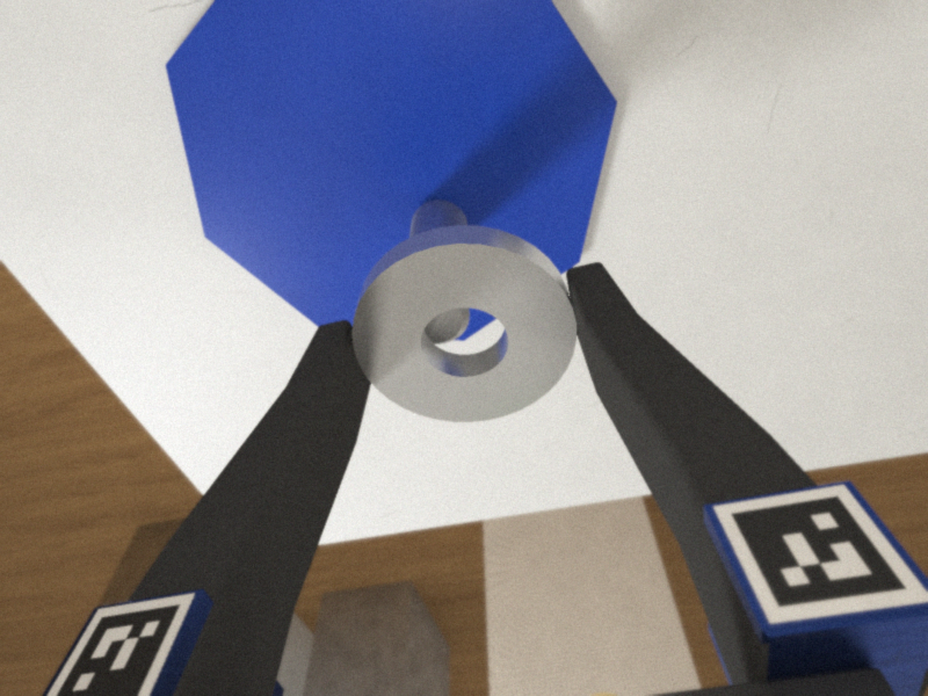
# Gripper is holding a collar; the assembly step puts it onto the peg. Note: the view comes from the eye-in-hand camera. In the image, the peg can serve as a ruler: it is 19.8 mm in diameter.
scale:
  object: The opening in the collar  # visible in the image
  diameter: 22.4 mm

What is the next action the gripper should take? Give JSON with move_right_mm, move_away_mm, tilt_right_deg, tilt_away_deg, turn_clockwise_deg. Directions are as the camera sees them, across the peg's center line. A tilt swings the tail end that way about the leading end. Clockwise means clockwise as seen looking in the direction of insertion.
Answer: {"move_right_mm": -8.4, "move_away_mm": 1.9, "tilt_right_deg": 0, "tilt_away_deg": 0, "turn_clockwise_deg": 0}
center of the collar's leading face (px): (464, 322)
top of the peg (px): (433, 320)
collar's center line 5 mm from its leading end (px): (464, 333)
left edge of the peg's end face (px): (404, 320)
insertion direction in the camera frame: [-0.01, -0.62, 0.78]
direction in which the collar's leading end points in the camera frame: [-0.01, -0.62, 0.78]
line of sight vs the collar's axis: 36°
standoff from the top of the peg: 3 mm
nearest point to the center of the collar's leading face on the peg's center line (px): (433, 327)
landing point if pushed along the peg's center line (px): (464, 315)
